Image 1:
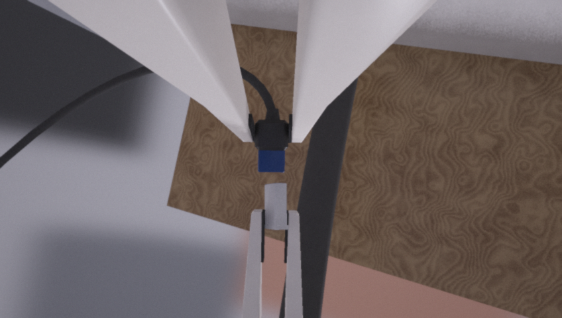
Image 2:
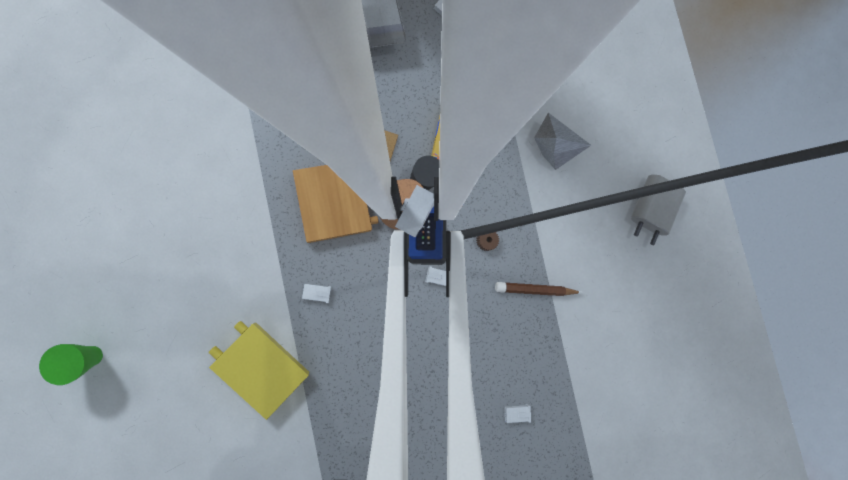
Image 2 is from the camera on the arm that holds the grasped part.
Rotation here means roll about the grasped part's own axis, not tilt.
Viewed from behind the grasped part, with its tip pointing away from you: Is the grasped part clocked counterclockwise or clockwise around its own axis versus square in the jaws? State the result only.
Clockwise

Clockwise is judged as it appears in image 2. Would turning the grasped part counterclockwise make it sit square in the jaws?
Yes

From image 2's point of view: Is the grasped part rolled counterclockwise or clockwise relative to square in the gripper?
Clockwise

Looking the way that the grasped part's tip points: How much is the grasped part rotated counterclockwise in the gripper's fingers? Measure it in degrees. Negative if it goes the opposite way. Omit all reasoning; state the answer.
-27.1
